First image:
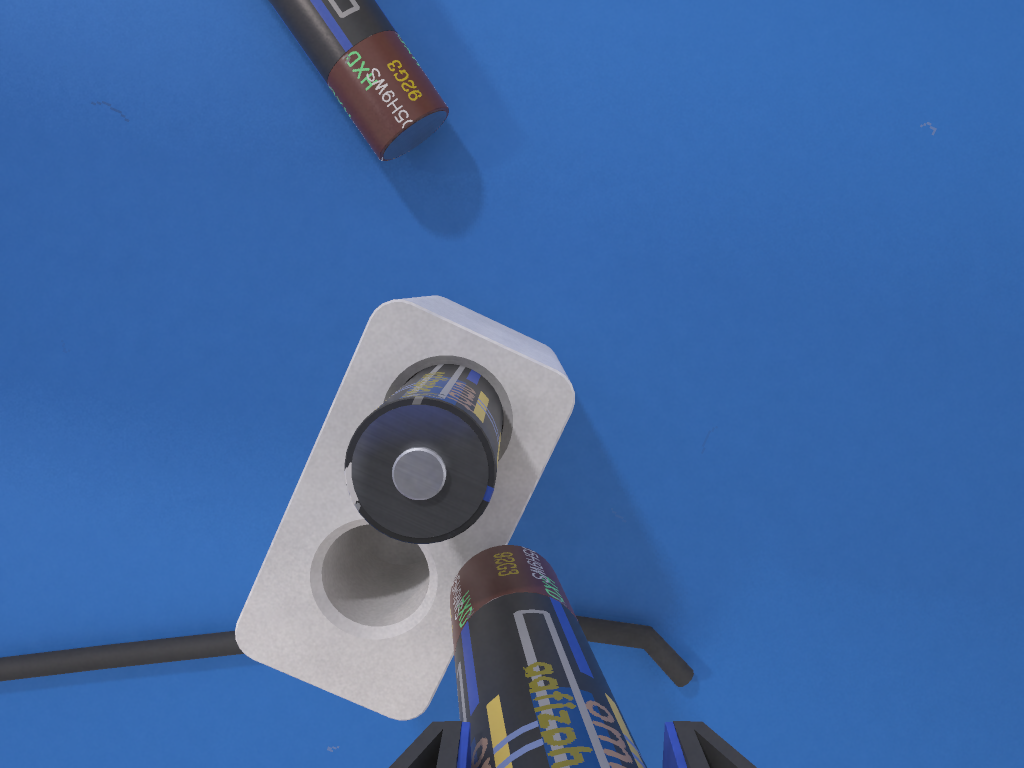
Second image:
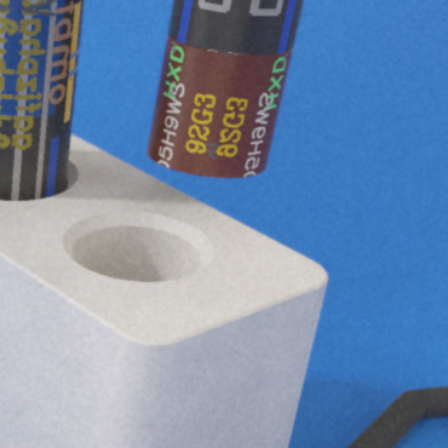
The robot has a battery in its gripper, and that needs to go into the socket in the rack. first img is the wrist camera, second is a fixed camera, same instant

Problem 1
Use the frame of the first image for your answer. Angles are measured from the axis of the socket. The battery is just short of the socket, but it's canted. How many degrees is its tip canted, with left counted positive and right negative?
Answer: +7°

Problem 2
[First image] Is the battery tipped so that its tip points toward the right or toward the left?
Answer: Its tip points toward the left.

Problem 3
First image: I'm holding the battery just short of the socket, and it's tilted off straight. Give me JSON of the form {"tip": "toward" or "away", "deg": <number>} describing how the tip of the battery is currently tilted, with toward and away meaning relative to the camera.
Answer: {"tip": "away", "deg": 2}

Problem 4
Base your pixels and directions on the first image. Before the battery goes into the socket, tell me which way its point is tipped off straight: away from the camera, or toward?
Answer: Away

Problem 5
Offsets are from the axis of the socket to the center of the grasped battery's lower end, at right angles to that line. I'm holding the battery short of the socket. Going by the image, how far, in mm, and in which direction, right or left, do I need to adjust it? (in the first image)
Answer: 25 mm, left

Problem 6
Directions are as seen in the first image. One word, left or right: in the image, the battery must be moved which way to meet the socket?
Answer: left
